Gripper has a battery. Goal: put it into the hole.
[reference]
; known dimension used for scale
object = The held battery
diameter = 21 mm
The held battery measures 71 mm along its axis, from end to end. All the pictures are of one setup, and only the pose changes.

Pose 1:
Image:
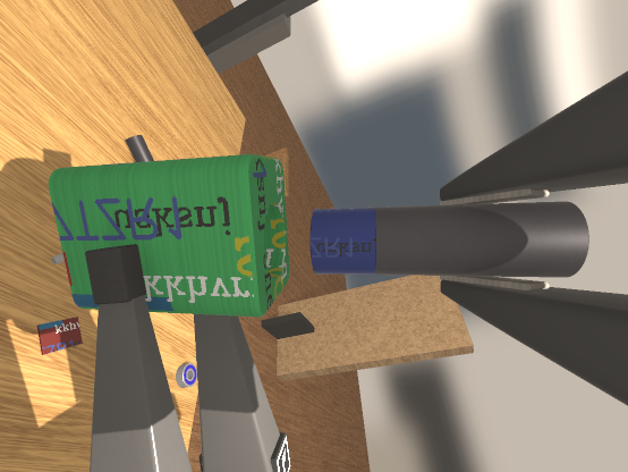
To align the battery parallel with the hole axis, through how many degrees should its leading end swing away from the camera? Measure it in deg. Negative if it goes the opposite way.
0
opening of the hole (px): (275, 240)

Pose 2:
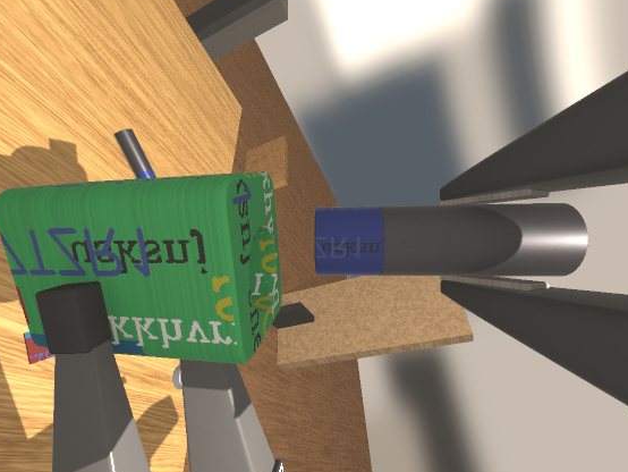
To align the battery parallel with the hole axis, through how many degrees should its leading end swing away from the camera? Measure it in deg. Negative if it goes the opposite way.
7
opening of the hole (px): (264, 268)

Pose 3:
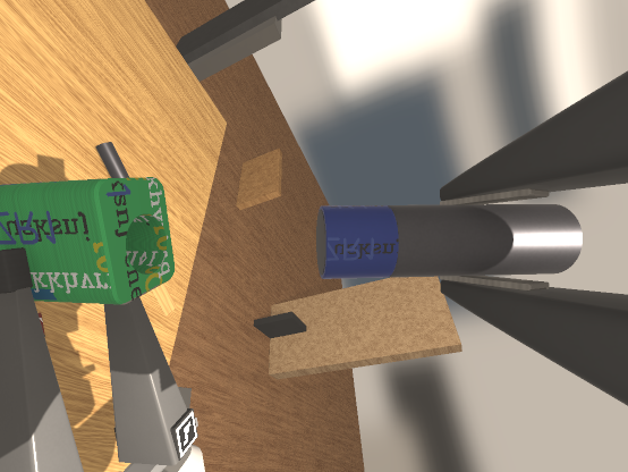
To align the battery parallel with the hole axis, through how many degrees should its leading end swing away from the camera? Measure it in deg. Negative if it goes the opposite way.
16
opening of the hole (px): (148, 244)

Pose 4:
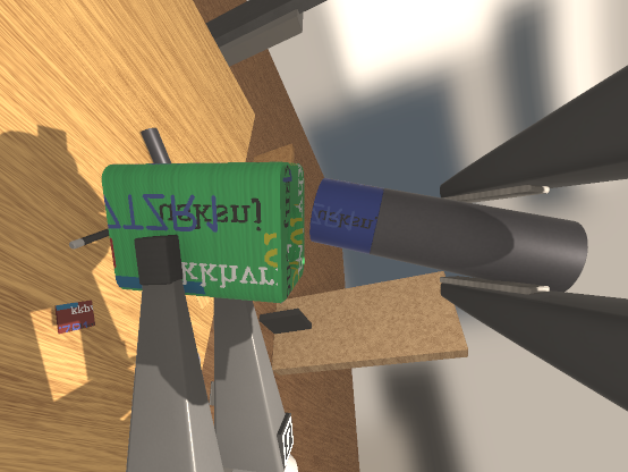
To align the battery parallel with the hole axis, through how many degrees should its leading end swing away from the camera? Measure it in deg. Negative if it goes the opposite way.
-1
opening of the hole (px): (295, 237)

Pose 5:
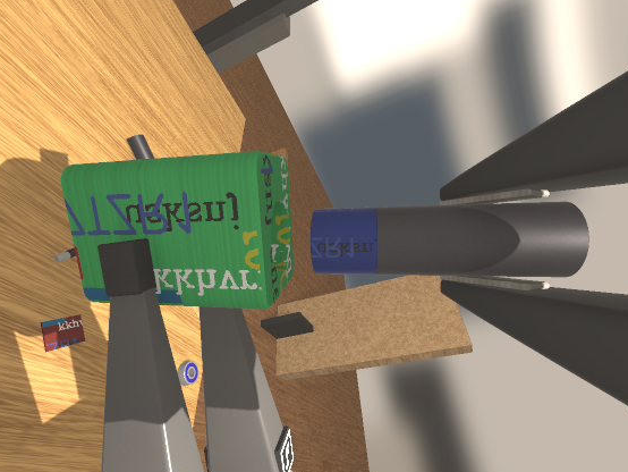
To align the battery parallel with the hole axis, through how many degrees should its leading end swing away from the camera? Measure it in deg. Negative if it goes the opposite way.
1
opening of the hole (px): (281, 235)

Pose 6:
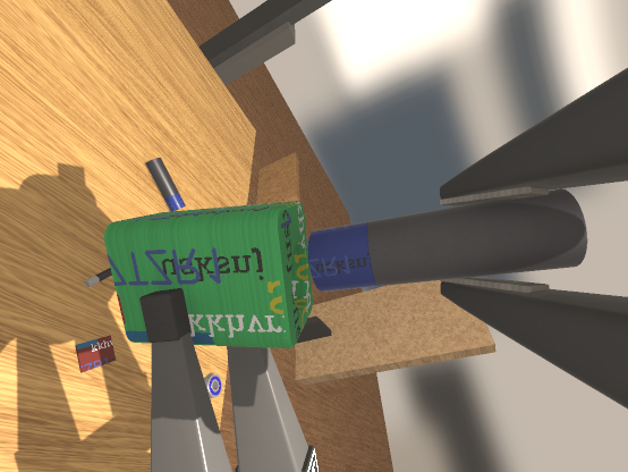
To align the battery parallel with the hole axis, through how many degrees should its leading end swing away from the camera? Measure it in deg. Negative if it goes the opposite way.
-6
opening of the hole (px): (300, 275)

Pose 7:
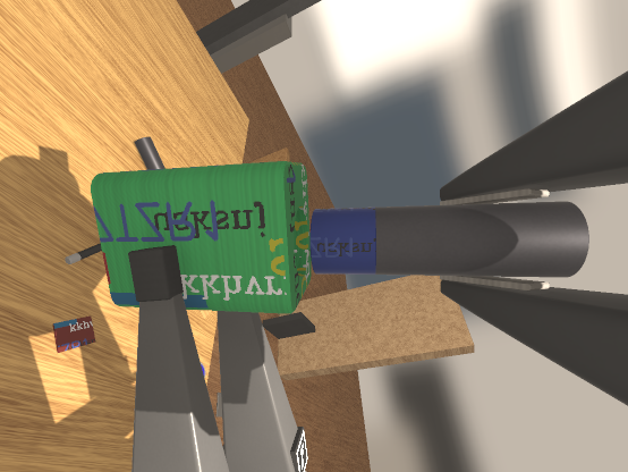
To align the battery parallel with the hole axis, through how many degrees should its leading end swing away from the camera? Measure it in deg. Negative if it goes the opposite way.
0
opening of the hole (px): (302, 241)
